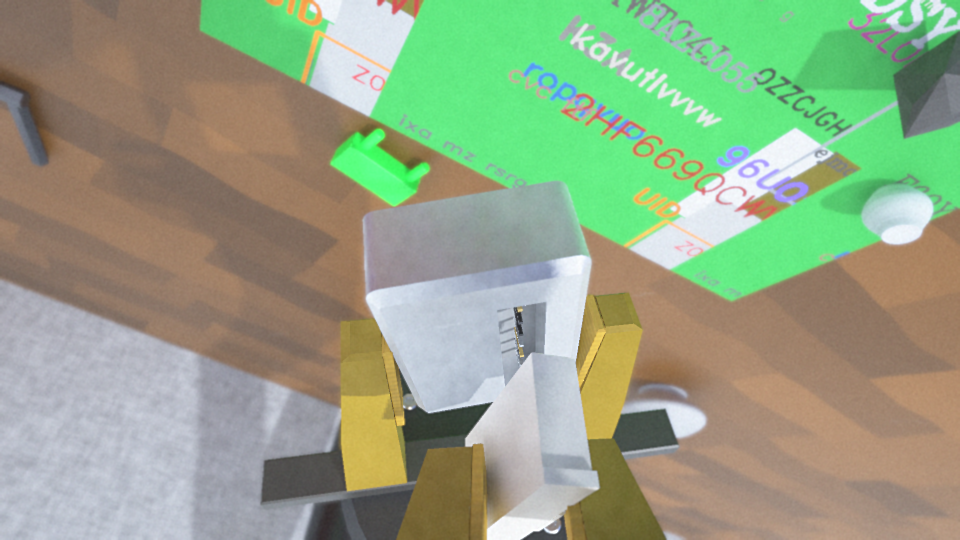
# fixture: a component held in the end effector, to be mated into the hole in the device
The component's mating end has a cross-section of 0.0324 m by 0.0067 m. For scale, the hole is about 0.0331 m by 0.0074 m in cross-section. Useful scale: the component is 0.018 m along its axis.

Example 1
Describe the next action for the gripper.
Tilt the component's tail end 6° to the right and 5° further from the camera, pivoting on its leading end. Turn it 22° anticlockwise, as seen from its tail end. Shift the component 3.2 mm to the right and 0.6 mm further from the camera. Then push it straight in.
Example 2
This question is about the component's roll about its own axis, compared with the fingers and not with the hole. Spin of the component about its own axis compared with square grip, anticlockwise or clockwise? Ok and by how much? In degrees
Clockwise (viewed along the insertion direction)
22° clockwise
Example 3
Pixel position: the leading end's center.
(513, 401)
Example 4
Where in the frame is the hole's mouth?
(523, 353)
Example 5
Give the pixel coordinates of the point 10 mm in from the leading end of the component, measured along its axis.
(517, 463)
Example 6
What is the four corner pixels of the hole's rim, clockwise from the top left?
(496, 310), (546, 301), (542, 386), (505, 392)
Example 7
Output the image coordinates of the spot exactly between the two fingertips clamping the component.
(521, 458)
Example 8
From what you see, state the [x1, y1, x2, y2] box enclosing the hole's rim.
[496, 301, 546, 392]
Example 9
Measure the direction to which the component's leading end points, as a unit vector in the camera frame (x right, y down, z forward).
[-0.03, -0.79, 0.62]
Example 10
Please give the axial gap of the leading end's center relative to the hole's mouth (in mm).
8.3
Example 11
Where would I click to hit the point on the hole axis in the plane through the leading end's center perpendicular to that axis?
(533, 399)
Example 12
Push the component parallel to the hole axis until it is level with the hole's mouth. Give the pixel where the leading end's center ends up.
(504, 356)
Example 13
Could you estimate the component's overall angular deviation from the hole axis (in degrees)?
8
